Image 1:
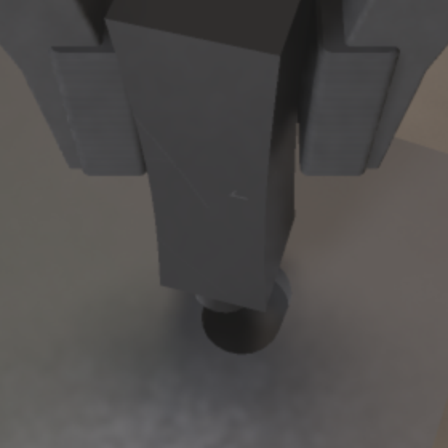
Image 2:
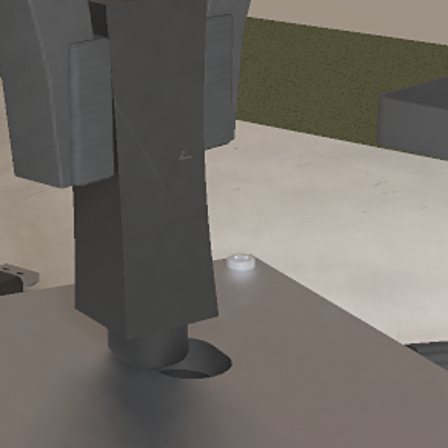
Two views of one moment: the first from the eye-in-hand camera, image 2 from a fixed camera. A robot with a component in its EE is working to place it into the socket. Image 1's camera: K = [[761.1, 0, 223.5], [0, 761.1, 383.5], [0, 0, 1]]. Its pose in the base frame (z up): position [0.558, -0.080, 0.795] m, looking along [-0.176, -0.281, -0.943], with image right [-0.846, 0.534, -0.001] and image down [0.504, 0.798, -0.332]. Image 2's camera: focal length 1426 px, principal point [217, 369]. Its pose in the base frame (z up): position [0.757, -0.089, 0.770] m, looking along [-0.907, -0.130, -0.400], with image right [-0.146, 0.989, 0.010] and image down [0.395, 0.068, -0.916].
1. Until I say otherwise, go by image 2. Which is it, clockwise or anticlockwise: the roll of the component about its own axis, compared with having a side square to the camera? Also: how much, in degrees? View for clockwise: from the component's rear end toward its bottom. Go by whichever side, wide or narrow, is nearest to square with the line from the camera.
29° anticlockwise
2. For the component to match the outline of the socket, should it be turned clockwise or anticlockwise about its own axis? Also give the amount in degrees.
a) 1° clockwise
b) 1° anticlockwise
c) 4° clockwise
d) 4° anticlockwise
c
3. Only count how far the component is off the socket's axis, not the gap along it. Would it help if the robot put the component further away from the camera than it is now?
No
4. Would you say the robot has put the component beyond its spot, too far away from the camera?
Yes
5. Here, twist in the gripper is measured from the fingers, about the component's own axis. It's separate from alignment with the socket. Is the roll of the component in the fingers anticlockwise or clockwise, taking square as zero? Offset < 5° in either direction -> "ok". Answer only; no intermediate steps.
Clockwise
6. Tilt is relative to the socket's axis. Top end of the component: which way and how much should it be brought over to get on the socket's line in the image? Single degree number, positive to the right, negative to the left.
2°
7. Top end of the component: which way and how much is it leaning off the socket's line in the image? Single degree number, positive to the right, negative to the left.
-2°
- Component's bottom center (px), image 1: [229, 272]
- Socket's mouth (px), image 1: [246, 304]
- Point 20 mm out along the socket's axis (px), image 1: [250, 249]
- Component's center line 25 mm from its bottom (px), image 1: [226, 190]
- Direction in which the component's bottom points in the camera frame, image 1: [0.02, 0.37, 0.93]
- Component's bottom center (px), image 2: [148, 351]
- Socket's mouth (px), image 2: [185, 357]
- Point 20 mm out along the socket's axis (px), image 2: [185, 252]
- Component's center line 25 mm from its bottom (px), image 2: [140, 219]
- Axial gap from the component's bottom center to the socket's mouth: 0.5 mm
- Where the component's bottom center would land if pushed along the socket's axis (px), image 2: [148, 353]
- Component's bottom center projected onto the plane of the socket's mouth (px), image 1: [229, 273]
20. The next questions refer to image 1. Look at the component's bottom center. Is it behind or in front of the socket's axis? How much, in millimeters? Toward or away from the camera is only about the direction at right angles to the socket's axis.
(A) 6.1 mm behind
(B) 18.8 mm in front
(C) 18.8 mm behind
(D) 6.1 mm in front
A
